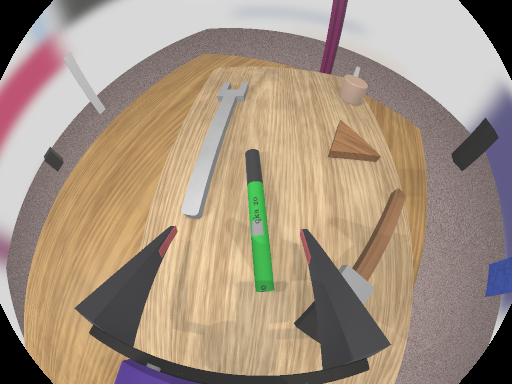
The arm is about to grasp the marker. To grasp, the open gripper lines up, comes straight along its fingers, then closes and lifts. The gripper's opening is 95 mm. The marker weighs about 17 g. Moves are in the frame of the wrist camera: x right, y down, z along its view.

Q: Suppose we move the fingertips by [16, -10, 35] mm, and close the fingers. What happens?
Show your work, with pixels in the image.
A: Open fingertips: [207, 211] and [307, 211]
Their height above the table: 10 mm
Way in: clear.
The fingers overlap it by 13 mm from their tips.
Width at the pads: 15 mm
Once gripped, the pads press on it about 5° from head-on.
Weight: about 17 g
Center of mass: [257, 213]
The pads can hold that.
Answer: It's held firmly, and lifts cleanly.
